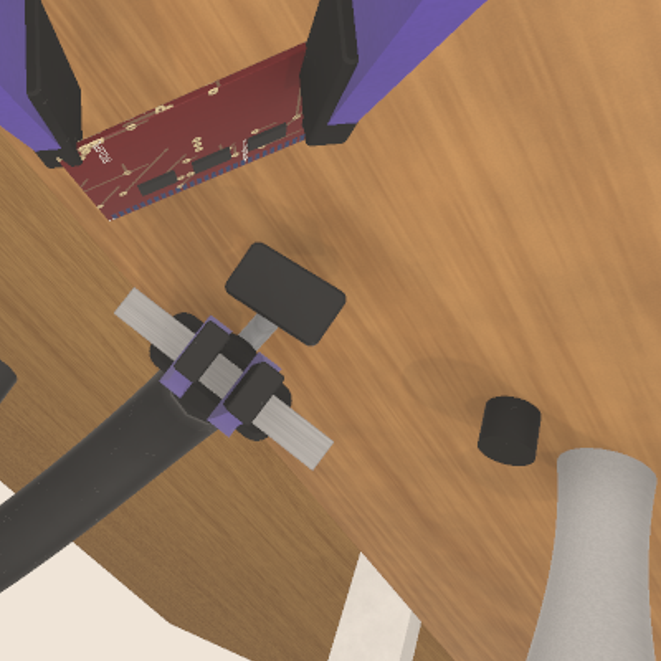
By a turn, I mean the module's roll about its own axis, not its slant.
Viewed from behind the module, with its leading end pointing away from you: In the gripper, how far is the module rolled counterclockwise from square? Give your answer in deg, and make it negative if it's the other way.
18
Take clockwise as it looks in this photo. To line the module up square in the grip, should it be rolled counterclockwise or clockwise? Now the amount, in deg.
Clockwise, 18 degrees
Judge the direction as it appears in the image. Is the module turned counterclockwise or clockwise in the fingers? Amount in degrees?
Counterclockwise, 18 degrees
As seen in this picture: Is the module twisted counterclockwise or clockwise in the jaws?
Counterclockwise
